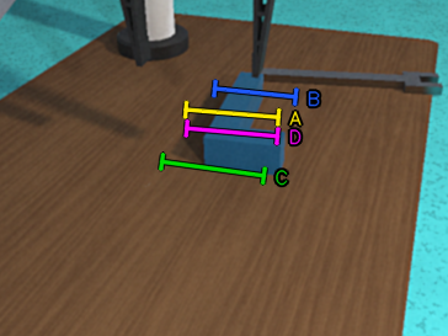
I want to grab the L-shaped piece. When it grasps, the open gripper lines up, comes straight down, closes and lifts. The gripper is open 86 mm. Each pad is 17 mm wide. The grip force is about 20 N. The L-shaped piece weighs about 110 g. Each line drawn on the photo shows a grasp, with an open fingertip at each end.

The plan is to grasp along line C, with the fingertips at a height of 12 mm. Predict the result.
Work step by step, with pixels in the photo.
Open fingertips: (162, 161) and (263, 175)
Way in: clear.
Between the pads: nothing. They close 10 mm to the side of it.
Answer: The fingers miss it, and close on air.
